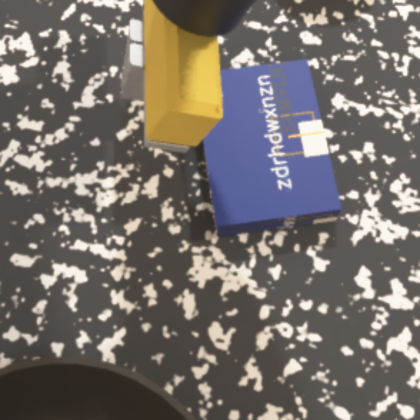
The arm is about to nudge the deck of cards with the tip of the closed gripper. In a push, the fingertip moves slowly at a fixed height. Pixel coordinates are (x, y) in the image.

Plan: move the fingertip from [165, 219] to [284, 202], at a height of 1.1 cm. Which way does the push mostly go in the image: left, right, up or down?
right

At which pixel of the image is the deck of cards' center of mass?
[263, 145]

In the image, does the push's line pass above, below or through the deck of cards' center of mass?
Below it

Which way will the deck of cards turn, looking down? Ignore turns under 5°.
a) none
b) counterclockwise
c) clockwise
b
